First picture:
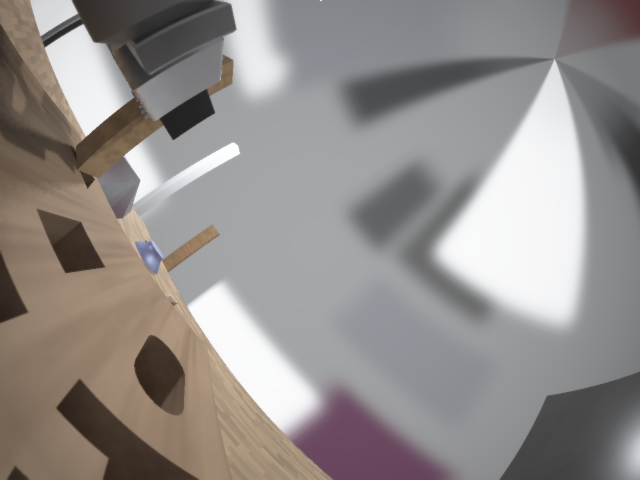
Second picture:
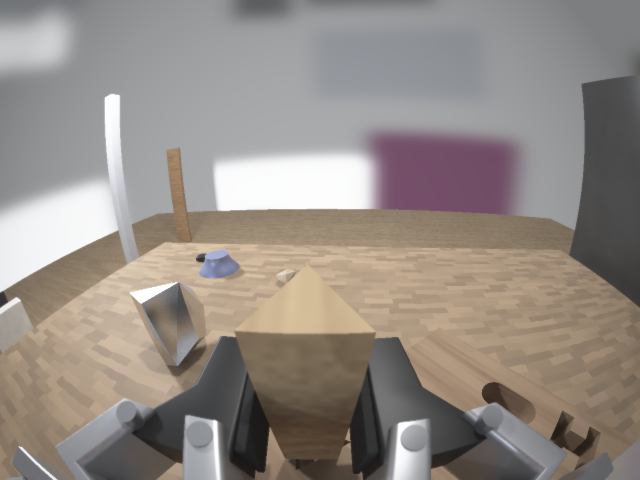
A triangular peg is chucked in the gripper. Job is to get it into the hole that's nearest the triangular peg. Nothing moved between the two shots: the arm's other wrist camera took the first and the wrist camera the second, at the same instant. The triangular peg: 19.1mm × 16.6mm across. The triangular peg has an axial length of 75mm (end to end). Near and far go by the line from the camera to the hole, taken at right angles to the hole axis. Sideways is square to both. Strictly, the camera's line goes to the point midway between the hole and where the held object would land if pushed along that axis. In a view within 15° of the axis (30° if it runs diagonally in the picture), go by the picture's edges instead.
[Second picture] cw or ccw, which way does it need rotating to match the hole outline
ccw
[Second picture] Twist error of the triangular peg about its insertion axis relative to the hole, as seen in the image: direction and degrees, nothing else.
clockwise 30.1°
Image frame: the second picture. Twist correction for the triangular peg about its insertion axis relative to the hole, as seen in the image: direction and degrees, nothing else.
counterclockwise 30.1°
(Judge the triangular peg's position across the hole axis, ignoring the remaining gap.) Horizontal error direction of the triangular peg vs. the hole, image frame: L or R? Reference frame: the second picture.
L
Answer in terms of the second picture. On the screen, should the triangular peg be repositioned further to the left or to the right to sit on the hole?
It should be repositioned further to the right.
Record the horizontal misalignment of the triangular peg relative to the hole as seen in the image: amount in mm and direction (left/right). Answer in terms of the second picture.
1.4 mm left
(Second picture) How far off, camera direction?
1.8 mm too close to the camera.
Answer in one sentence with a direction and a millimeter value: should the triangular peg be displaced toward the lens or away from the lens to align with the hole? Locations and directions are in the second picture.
It should be displaced 1.8 mm away from the lens.
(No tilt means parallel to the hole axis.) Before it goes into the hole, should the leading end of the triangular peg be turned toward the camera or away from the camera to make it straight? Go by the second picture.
toward
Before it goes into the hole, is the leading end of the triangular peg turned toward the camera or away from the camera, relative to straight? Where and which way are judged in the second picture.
away
